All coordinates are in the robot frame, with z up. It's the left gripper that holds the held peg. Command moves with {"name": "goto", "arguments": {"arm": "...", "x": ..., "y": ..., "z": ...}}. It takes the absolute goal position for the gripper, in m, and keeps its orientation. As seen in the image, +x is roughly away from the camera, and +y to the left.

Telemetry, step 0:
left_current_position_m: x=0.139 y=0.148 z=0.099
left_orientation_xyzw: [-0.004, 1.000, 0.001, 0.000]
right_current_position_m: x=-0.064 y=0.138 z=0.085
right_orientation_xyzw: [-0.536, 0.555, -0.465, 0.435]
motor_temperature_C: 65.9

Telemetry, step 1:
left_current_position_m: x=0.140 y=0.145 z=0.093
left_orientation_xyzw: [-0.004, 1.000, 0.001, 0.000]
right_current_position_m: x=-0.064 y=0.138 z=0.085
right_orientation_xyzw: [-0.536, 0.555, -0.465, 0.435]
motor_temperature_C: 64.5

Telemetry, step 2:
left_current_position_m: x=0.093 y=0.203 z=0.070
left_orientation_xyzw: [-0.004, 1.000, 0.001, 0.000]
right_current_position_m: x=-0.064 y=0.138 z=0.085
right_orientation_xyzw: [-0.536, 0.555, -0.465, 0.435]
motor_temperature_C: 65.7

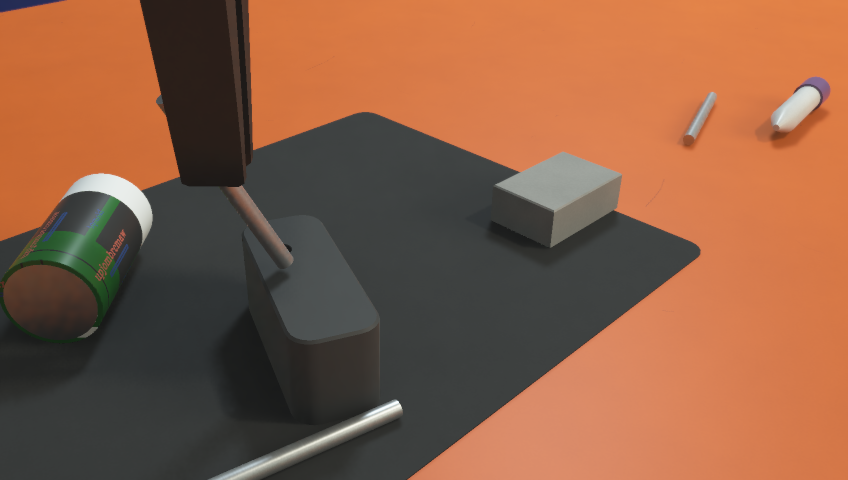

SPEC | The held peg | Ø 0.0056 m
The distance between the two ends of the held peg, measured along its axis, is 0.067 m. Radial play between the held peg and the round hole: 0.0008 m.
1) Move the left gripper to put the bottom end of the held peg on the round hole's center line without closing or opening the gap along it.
{"name": "goto", "arguments": {"arm": "left", "x": 0.105, "y": 0.206, "z": 0.070}}
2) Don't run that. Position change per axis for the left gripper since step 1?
x=-0.047 y=0.058 z=-0.023
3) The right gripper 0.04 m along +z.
{"name": "goto", "arguments": {"arm": "right", "x": -0.064, "y": 0.138, "z": 0.125}}
